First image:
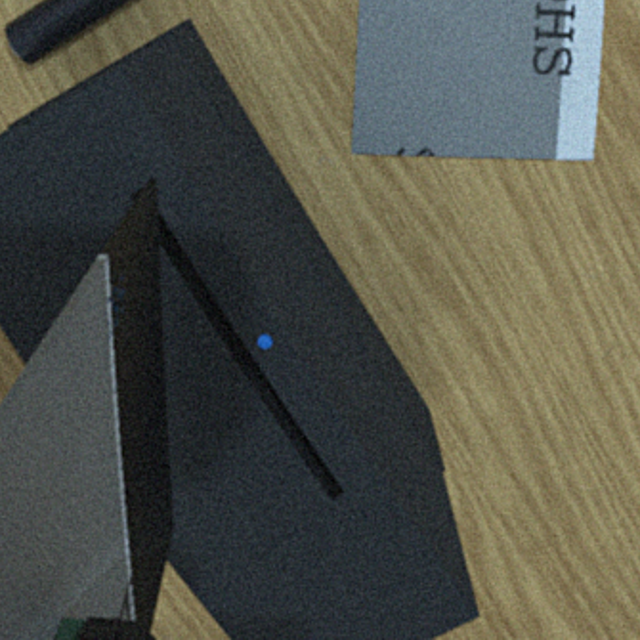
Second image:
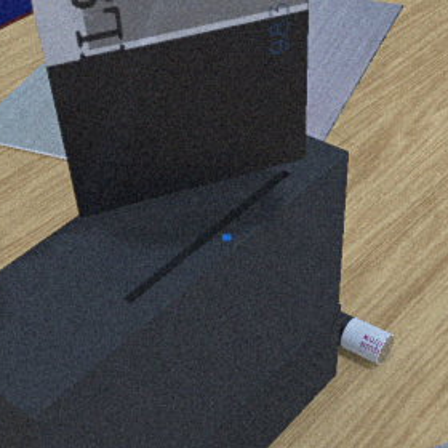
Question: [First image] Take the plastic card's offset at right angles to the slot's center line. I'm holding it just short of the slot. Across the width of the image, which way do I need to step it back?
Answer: To the right.
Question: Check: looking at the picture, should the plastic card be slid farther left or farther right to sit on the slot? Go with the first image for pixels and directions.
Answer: Farther right
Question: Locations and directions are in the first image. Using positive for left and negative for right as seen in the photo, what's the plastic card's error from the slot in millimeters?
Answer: +10 mm
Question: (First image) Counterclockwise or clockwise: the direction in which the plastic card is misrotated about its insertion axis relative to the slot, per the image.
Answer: clockwise
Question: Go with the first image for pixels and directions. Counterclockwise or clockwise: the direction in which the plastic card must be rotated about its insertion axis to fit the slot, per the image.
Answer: counterclockwise
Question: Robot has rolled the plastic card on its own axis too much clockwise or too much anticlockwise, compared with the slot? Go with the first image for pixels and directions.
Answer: clockwise
